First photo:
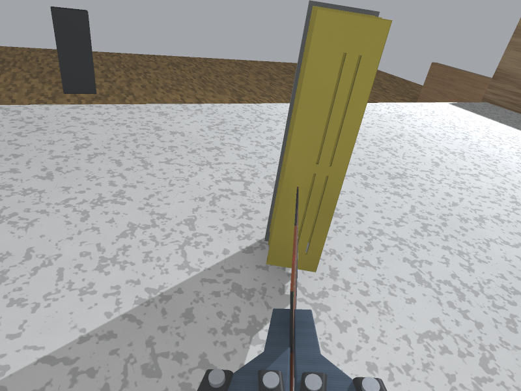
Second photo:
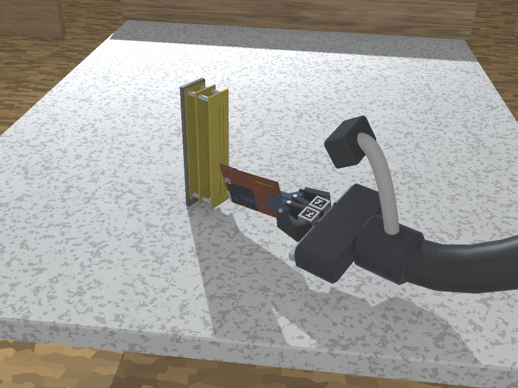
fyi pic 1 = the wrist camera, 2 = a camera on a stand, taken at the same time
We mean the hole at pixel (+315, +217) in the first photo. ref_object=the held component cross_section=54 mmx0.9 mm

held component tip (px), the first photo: [297, 232]
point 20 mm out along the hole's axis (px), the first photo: [318, 239]
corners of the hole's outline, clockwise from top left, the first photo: [325, 177], [328, 177], [307, 253], [305, 252]
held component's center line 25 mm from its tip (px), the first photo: [296, 257]
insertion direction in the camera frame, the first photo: [0.09, -0.50, 0.86]
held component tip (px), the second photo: [225, 183]
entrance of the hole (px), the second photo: [224, 173]
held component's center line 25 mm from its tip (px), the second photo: [240, 188]
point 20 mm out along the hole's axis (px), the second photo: [237, 178]
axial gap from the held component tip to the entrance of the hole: 9.8 mm
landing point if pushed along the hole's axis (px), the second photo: [218, 180]
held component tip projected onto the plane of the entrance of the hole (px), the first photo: [297, 222]
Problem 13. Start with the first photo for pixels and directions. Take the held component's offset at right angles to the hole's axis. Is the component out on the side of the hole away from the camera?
Yes
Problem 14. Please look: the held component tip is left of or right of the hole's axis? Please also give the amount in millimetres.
10.7 mm left
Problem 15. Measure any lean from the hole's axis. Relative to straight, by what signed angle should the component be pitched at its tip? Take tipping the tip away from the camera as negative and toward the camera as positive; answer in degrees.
+8.5°
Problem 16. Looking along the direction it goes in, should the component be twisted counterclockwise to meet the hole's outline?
No.
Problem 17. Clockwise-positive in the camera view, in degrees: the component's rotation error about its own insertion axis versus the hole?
-10.6°
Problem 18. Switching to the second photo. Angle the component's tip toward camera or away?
toward
